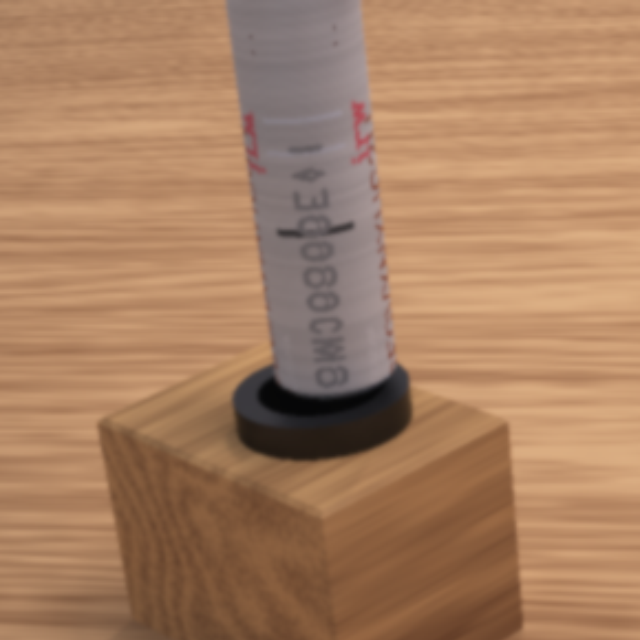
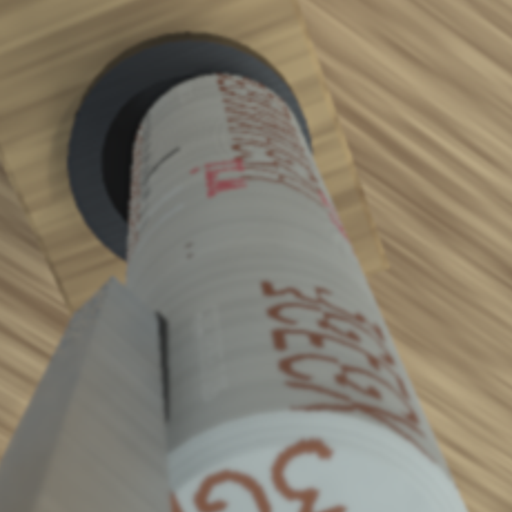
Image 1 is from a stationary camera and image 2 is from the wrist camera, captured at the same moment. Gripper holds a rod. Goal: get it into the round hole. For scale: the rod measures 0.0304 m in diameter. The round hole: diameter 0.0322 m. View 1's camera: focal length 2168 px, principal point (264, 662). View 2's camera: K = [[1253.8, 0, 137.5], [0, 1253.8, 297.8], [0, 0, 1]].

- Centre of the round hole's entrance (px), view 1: (320, 388)
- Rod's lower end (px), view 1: (336, 374)
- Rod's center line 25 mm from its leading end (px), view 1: (325, 281)
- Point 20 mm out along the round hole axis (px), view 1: (311, 313)
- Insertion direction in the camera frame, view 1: [0.12, 0.84, 0.52]
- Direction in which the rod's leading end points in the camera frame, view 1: [0.12, 0.84, 0.52]
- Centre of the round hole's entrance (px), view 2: (189, 164)
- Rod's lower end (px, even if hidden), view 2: (218, 156)
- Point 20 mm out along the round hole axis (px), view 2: (192, 196)
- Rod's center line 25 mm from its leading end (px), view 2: (225, 197)
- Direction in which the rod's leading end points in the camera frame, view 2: [0.01, -0.37, 0.93]
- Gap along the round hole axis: 1.6 mm
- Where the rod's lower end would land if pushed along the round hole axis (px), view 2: (218, 154)
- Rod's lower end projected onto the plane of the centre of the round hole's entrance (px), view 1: (337, 380)
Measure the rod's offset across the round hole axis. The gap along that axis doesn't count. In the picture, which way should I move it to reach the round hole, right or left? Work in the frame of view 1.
left
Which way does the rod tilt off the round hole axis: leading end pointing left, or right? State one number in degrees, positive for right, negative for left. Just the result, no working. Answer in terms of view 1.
0
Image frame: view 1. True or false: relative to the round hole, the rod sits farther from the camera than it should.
True
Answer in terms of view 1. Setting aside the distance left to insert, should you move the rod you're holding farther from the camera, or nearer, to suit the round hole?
Nearer
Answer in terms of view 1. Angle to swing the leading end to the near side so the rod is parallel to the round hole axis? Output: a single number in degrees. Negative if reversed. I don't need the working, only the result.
0
